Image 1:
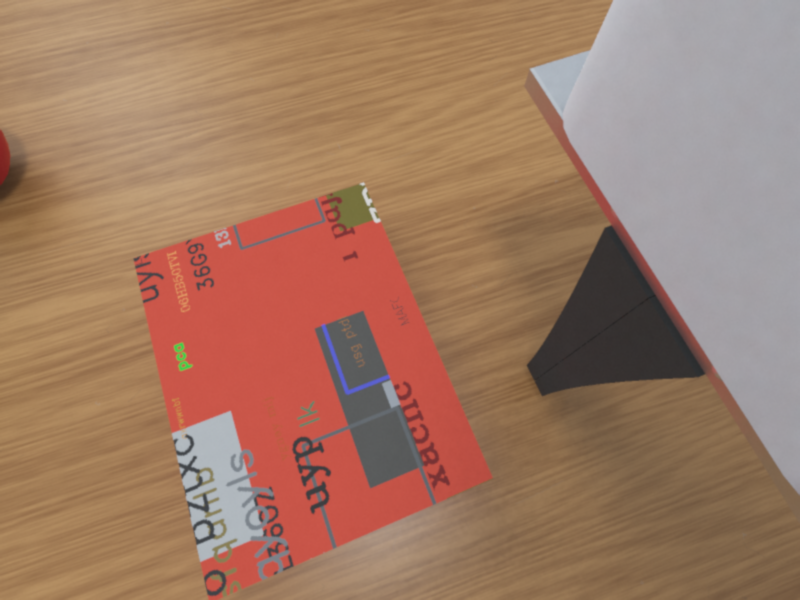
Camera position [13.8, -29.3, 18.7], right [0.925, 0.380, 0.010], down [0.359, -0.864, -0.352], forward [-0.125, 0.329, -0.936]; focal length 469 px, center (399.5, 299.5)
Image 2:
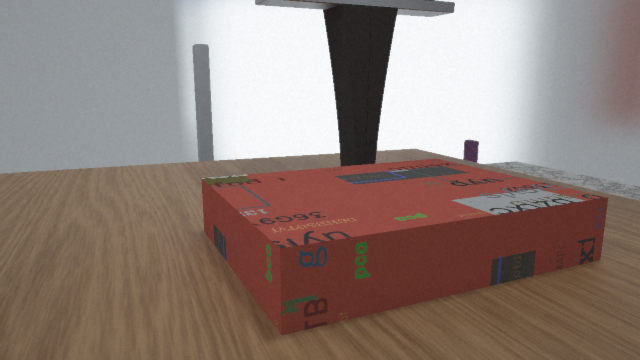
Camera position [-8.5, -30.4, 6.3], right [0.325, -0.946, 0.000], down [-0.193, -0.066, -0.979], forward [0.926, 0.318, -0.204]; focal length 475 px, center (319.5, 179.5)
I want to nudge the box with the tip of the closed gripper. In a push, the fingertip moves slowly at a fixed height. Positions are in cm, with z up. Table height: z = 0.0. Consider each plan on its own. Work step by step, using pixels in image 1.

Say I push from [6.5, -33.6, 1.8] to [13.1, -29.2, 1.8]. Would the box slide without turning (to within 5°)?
Center of mass: [304, 366]
Path: [138, 513] to [376, 464]
Looking along the push, its line passes 4.0 cm right of the center of mass.
Pushing on the right turns it counterclockwise.
Answer: No

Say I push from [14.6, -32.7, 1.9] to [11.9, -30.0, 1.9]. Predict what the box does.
Center of mass: [304, 366]
Path: [374, 594] to [335, 473]
Looking along the push, its line passes 0.1 cm left of the center of mass.
That leaves almost no lever to turn it.
Answer: It slides along with almost no turn.
